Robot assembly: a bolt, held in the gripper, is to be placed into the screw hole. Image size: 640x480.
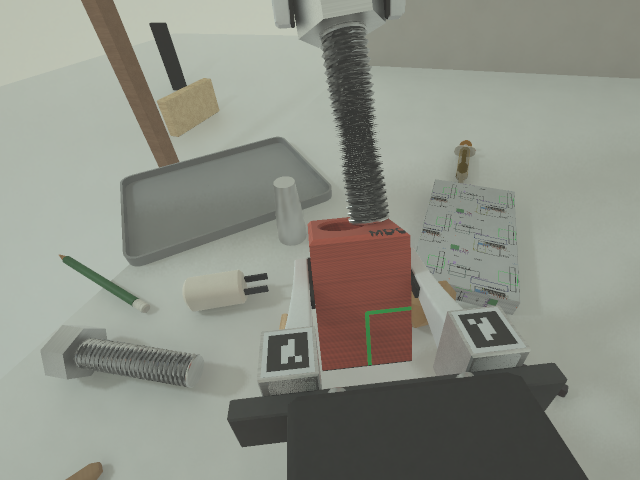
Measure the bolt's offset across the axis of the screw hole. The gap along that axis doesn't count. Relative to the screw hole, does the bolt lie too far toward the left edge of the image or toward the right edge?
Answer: It lies too far toward the right edge.

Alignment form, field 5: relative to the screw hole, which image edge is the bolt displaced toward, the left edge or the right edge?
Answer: Right edge

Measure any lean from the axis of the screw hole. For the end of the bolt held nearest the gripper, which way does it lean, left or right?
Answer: left

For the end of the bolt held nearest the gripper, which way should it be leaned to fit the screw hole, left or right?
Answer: right
